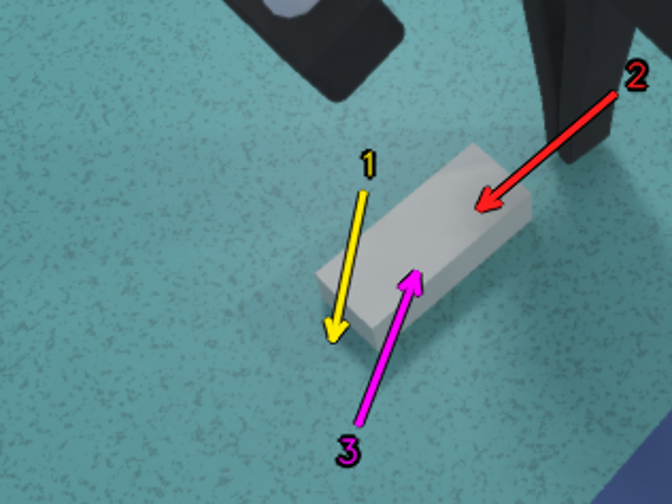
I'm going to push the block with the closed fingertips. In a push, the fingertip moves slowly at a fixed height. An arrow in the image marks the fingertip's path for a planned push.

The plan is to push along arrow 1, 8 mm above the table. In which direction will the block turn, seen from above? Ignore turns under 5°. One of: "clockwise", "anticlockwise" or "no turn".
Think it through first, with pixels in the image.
The push goes from (363, 193) to (333, 338).
In the image, it goes mostly down.
The center of mass is at (426, 245).
The push's line passes left of the center of mass.
Pushing down, left of the center of mass, turns it counterclockwise.
Answer: anticlockwise
